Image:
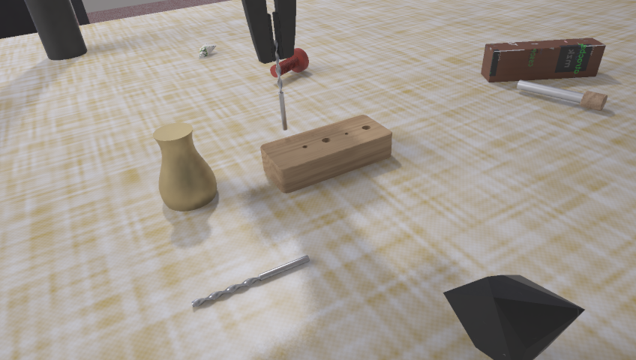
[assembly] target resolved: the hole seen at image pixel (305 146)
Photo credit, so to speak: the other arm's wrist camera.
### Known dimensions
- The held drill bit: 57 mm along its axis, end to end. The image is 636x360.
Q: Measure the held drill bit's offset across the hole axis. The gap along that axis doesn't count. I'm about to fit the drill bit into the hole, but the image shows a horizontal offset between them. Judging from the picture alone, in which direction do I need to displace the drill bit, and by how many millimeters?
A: Right, 12 mm.

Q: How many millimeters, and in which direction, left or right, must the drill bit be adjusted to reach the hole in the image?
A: 12 mm, right

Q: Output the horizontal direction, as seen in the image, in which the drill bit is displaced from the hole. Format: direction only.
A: left

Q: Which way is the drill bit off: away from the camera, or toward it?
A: away

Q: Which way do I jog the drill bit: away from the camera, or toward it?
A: toward
